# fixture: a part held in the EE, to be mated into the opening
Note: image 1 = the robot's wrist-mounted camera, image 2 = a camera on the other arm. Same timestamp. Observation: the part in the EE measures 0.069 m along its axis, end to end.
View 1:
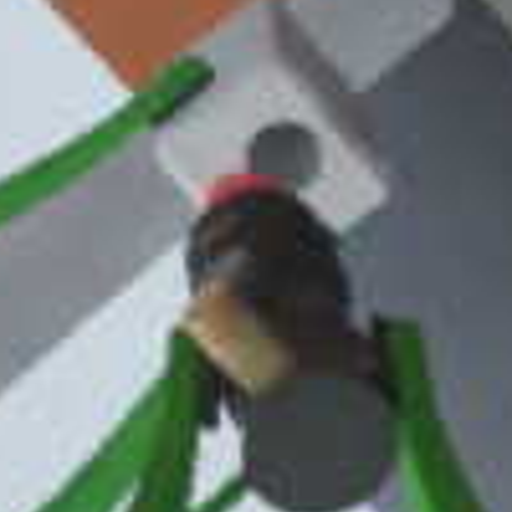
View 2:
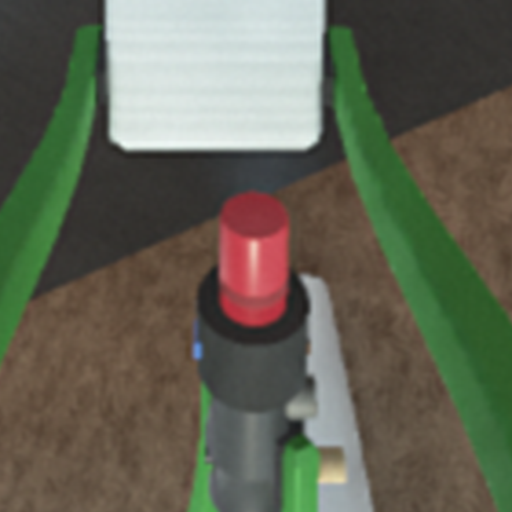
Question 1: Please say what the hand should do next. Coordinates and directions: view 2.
Tilt the part's tail end 6.3° to the near side, pivoting on its tip. Move the part 0.0059 m left and 0.0058 m to the far side. Then guide it straight in.
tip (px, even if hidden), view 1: (240, 205)
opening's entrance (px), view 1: (285, 158)
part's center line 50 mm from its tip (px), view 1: (292, 361)
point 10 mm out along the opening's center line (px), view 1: (290, 183)
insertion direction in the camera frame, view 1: [-0.05, -0.35, 0.94]
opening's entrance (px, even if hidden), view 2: (221, 99)
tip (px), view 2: (254, 215)
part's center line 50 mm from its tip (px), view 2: (251, 419)
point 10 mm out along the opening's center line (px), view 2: (221, 150)
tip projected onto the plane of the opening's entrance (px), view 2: (255, 118)
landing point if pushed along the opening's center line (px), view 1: (236, 156)
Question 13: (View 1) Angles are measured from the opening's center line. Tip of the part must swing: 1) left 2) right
2
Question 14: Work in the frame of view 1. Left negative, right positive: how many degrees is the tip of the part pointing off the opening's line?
-5.1°
